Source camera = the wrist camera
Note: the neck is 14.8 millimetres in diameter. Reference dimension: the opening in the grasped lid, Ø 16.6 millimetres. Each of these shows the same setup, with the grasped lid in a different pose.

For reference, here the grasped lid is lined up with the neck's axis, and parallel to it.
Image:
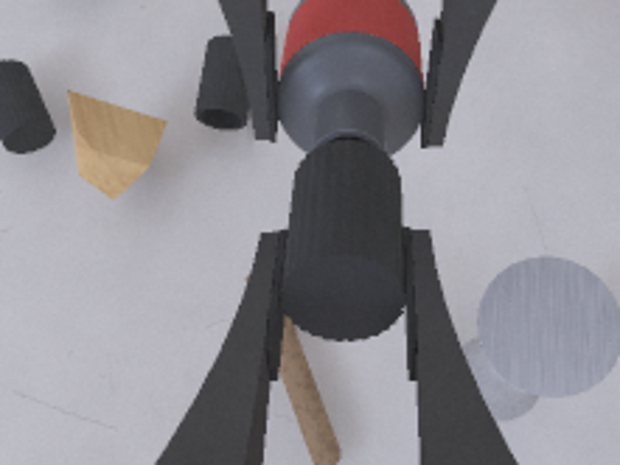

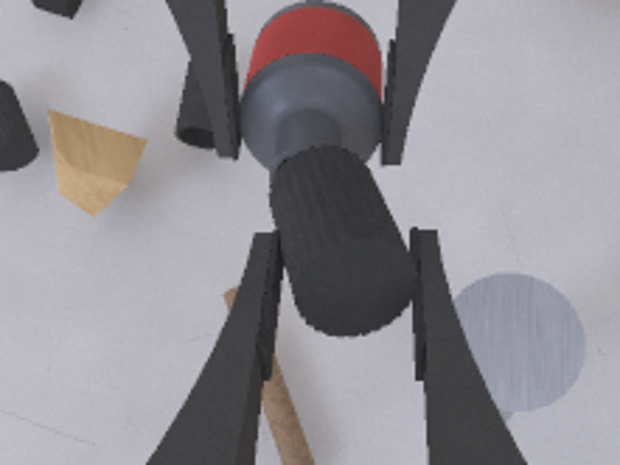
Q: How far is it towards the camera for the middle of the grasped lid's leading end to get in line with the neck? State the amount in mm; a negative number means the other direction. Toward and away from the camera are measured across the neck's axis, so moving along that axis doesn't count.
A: -3.2
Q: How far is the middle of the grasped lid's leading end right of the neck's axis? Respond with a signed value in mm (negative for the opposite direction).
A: 3.5
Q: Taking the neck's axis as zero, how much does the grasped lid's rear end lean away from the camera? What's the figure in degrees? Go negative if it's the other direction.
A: -7
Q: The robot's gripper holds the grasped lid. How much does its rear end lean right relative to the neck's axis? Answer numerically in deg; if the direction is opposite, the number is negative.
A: 13
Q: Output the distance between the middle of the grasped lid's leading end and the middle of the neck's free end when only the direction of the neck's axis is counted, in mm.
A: 8.3

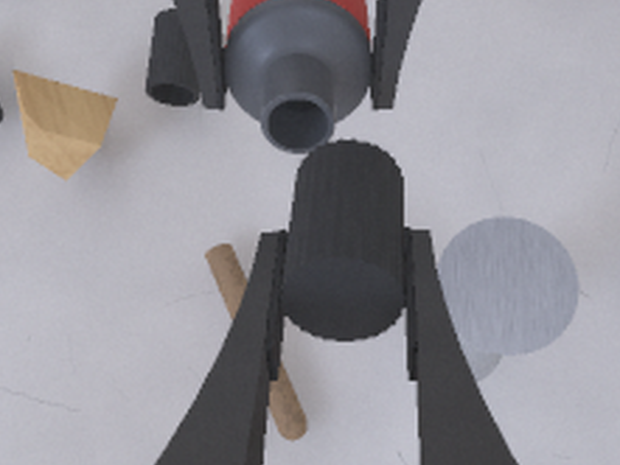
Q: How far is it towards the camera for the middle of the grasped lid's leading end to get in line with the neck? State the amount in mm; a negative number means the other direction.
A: 5.5
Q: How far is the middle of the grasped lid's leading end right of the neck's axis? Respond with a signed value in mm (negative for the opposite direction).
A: 9.7
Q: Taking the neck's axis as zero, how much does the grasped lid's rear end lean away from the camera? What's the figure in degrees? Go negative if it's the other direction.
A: 0
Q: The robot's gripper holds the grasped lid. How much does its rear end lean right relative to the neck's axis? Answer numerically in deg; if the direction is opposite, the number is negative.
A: -4
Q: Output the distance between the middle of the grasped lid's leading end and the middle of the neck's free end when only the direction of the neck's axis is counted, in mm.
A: 11.7
